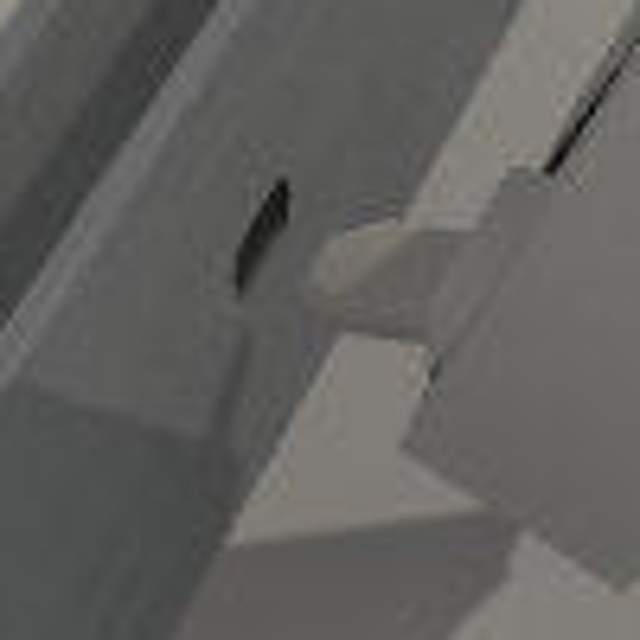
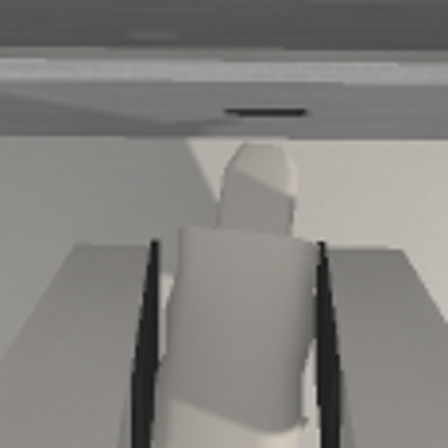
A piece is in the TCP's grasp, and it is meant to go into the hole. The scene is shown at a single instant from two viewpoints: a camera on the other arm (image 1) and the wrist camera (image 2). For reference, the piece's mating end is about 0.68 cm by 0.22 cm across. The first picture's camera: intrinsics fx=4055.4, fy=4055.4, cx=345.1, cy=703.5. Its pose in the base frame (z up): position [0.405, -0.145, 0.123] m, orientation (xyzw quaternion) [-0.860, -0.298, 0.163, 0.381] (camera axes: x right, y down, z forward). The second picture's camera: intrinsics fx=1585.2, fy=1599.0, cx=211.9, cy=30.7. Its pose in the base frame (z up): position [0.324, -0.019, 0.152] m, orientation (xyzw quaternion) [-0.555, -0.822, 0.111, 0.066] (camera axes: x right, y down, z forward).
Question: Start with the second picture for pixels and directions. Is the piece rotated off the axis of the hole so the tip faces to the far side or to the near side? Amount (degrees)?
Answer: Far side, 7°

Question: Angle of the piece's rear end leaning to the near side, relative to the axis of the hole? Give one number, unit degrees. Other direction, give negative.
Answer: 7

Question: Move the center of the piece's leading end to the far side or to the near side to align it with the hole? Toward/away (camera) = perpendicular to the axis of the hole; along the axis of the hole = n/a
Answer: Near side

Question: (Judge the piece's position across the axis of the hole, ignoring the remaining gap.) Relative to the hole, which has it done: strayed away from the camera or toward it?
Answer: away

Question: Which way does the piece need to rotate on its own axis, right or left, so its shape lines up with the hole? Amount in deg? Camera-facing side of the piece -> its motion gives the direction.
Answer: Right, 10°

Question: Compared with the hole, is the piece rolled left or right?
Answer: Left

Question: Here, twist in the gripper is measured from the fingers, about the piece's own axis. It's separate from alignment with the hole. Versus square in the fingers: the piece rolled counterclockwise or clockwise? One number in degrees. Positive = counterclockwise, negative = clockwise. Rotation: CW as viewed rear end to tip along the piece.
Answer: 9
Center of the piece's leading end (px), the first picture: (319, 270)
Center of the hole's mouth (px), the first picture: (262, 237)
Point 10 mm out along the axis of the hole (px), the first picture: (463, 267)
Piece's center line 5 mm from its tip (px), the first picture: (412, 283)
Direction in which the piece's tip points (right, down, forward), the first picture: [-0.88, -0.17, 0.44]
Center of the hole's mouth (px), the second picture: (266, 112)
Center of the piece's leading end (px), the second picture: (265, 146)
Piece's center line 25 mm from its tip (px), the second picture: (223, 430)
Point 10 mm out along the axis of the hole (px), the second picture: (265, 225)
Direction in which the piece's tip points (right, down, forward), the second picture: [0.15, -0.92, 0.36]
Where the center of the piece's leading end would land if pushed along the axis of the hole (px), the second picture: (265, 115)
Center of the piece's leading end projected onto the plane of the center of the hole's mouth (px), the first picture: (264, 262)
